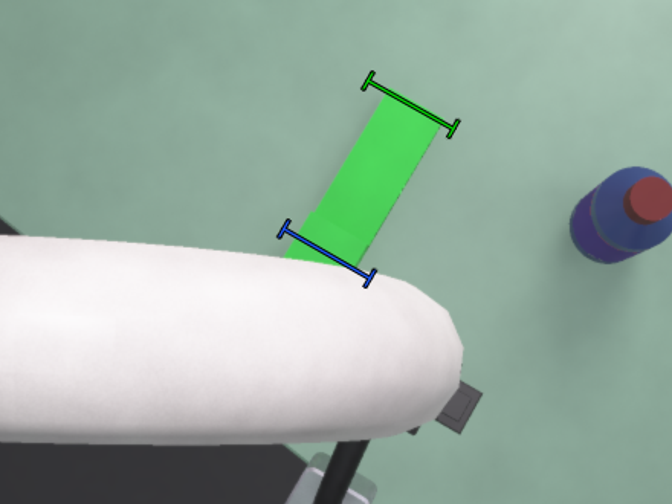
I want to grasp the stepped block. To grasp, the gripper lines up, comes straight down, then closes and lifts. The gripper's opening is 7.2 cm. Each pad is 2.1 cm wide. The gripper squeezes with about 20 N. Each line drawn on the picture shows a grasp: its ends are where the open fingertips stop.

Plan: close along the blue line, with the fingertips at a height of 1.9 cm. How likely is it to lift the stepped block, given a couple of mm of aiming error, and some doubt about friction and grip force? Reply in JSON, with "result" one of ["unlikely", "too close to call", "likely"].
{"result": "likely"}
